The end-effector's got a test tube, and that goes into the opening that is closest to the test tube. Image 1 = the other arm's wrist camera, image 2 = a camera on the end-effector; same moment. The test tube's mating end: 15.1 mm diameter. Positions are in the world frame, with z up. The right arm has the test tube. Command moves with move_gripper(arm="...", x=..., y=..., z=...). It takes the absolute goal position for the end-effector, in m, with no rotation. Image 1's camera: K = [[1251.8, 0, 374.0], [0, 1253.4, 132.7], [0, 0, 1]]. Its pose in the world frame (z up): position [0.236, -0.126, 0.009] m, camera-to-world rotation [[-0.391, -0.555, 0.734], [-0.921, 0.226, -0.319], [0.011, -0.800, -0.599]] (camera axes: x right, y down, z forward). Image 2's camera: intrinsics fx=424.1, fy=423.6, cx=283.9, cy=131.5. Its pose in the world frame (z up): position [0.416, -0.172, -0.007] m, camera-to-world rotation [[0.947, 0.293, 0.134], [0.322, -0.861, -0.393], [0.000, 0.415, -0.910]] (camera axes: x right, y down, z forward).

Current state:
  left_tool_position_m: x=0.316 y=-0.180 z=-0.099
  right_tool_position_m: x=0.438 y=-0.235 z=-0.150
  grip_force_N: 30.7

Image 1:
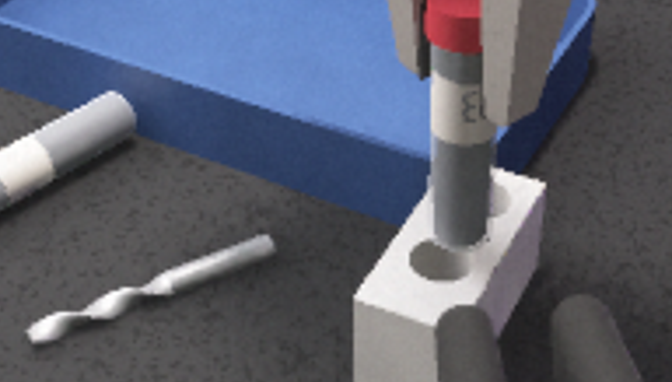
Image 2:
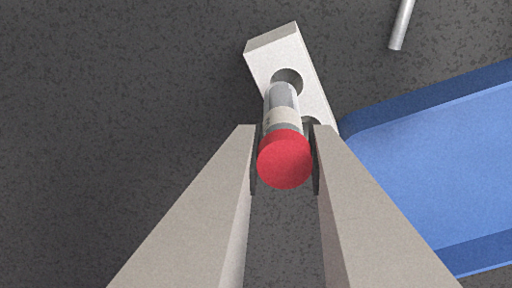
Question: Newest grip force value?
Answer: 30.7 N
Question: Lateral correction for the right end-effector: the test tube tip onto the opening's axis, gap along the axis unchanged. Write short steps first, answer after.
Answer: Now at x=0.438 y=-0.235 z=-0.150
Move by x=0.002 y=0.004 z=0.000
x: 0.438 + 0.002 = 0.440
y: -0.235 + 0.004 = -0.231
z: -0.150 + 0.000 = -0.150
=> move_gripper(arm="right", x=0.440, y=-0.231, z=-0.150)
